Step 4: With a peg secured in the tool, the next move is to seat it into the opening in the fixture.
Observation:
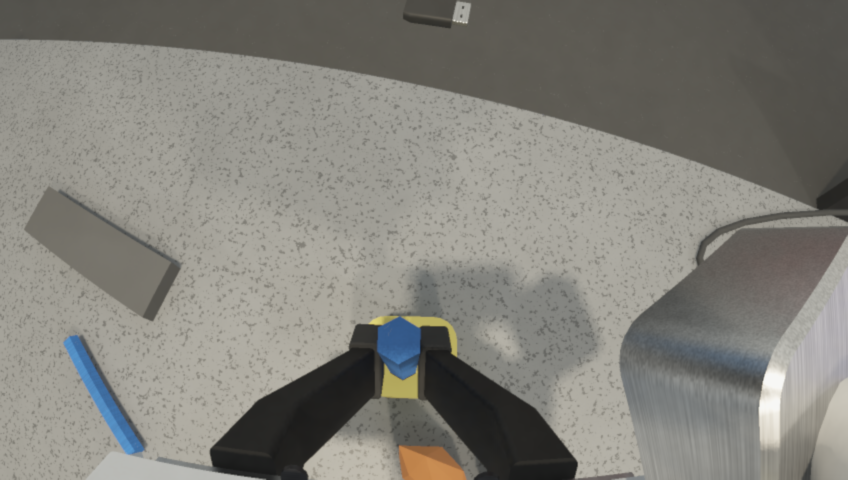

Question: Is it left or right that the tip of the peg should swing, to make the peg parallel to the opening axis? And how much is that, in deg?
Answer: 0.0 deg
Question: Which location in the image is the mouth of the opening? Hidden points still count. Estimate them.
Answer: (403, 365)
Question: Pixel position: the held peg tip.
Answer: (403, 365)
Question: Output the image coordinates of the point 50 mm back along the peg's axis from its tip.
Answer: (401, 353)
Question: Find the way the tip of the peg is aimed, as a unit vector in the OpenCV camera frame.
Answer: [-0.02, 0.34, 0.94]
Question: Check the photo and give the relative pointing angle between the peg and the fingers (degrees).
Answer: 31.0 deg
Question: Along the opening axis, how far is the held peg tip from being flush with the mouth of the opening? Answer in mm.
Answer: Can't tell exactly when looking along the axis: about 0 to 12 mm. A side view would help.
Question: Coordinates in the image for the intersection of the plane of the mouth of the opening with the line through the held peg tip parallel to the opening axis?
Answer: (403, 366)
